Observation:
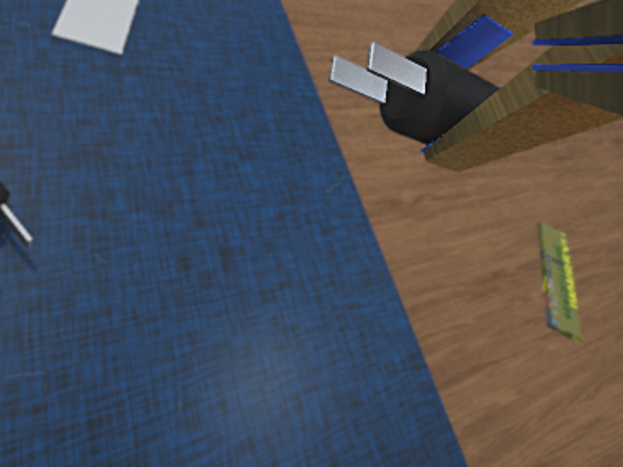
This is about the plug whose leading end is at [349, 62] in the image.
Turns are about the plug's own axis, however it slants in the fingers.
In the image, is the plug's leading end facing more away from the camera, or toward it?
toward

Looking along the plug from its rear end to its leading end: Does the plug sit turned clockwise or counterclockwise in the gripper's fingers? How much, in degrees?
counterclockwise, 24 degrees

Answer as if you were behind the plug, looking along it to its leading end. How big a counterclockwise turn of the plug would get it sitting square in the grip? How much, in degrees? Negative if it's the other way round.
-24

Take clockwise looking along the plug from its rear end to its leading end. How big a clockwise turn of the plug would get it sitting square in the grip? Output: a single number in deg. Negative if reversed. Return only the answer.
24

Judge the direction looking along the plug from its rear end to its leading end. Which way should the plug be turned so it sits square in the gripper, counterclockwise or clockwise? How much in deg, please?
clockwise, 24 degrees
